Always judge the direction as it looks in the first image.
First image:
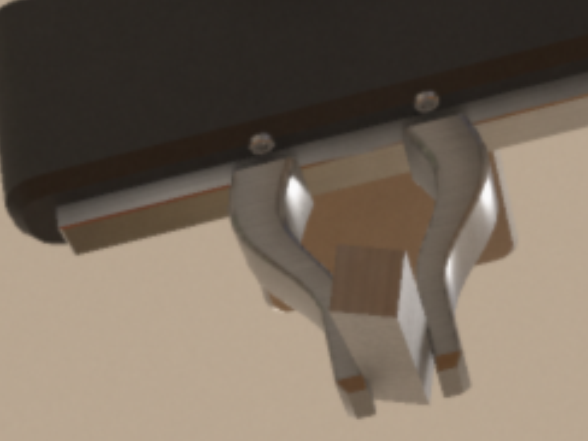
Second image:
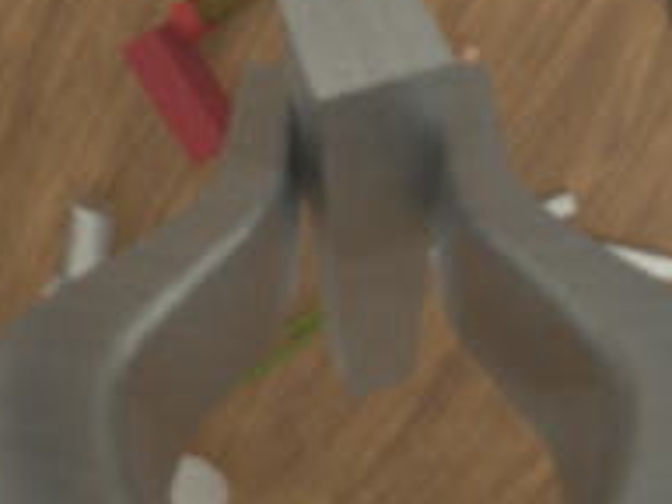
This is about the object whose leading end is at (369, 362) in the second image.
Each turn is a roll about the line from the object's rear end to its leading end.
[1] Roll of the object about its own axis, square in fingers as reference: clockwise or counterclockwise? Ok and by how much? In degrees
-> 20° clockwise
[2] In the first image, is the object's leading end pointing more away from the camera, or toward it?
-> toward
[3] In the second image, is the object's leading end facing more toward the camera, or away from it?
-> away
